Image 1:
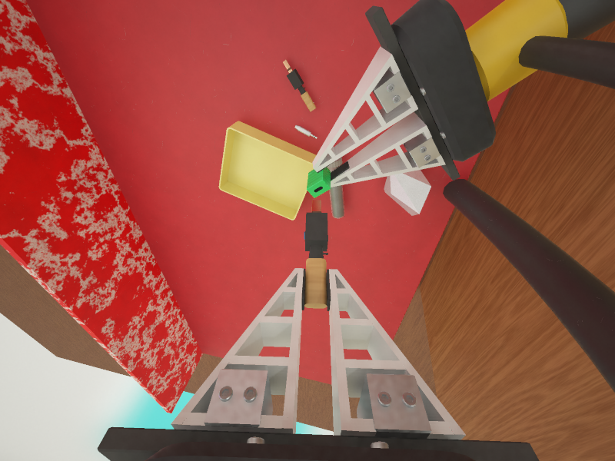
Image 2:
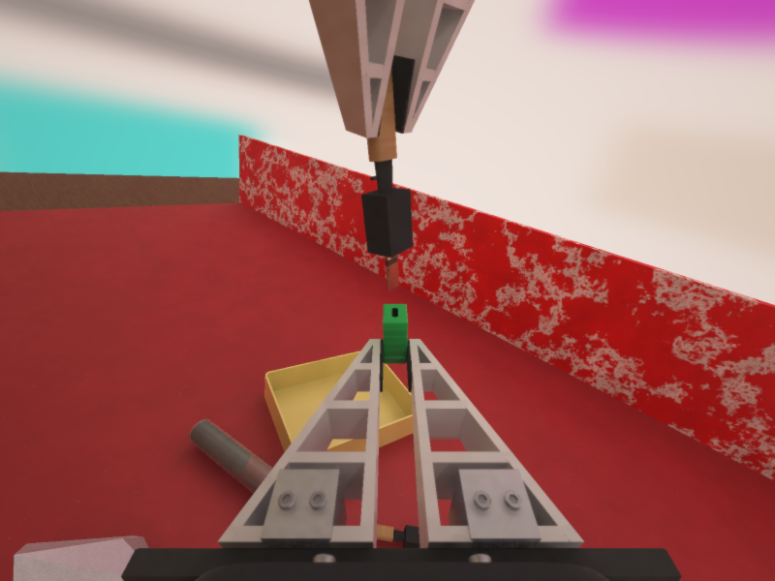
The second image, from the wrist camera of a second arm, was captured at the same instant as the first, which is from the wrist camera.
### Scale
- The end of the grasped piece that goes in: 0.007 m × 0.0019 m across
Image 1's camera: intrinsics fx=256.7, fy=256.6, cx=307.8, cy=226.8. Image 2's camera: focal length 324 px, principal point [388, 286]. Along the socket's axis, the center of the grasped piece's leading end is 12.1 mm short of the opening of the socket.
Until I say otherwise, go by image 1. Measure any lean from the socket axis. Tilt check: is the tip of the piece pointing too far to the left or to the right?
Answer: left

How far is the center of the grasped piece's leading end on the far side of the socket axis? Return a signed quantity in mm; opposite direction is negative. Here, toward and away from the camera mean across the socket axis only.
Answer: 1.5

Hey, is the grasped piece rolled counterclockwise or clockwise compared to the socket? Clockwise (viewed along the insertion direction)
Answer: Clockwise

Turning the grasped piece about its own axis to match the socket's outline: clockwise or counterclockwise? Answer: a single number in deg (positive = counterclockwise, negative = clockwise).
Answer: 39

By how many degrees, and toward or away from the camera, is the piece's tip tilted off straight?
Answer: 4 degrees, toward the camera.

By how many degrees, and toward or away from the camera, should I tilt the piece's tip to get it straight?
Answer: 4 degrees, away from the camera.

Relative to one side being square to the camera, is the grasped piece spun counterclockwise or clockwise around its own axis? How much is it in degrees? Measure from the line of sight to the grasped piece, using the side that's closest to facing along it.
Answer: Unclear from this view: somewhere between 21° clockwise and 12° counterclockwise. I'd look again from closer, or from another side.

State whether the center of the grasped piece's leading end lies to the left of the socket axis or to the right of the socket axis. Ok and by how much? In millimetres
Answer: Left, 0.7 mm
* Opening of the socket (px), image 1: [318, 189]
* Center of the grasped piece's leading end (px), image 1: [316, 200]
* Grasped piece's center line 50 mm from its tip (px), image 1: [316, 257]
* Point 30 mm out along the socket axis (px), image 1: [316, 216]
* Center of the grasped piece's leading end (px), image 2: [393, 287]
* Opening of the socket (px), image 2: [395, 312]
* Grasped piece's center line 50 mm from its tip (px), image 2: [384, 167]
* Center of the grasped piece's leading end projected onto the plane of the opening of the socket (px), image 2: [393, 310]
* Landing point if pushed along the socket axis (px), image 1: [317, 190]
